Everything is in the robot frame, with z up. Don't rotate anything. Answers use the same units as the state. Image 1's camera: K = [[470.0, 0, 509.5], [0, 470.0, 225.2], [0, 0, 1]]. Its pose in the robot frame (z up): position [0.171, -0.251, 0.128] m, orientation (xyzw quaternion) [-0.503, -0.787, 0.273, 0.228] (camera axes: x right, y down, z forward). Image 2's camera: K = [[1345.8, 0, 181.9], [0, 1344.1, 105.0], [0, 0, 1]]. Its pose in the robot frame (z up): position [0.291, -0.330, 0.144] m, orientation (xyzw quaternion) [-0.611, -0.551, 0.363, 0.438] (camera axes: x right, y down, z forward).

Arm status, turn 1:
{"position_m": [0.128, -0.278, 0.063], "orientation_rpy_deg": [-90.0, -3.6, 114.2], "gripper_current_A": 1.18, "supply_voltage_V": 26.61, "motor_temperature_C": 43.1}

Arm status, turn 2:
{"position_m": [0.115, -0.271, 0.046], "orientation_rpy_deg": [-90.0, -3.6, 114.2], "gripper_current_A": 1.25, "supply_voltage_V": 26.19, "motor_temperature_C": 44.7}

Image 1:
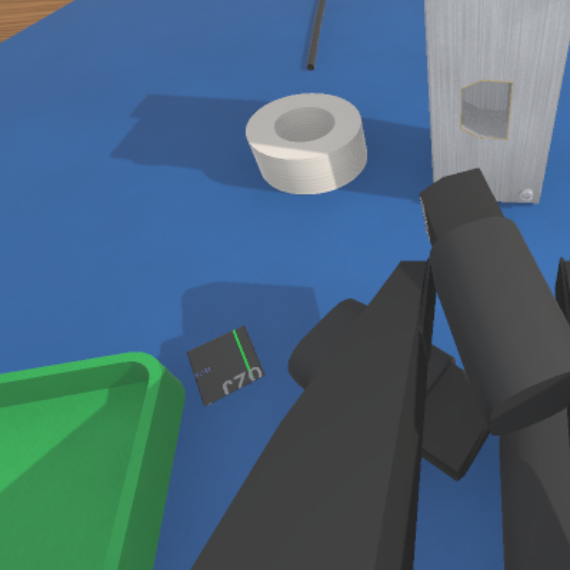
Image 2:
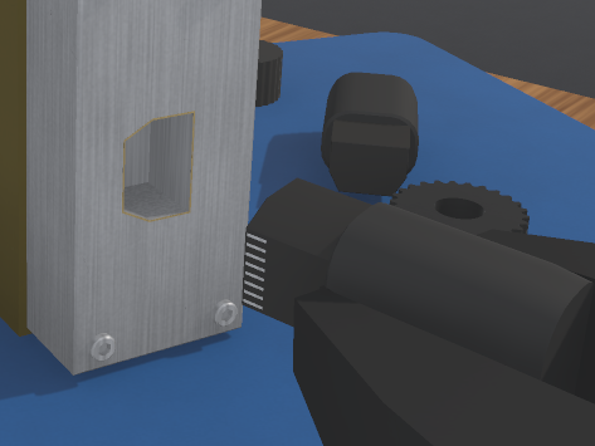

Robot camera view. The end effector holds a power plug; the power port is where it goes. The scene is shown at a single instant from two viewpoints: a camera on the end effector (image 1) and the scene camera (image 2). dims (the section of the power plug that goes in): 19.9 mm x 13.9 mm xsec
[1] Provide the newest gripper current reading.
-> 1.25 A
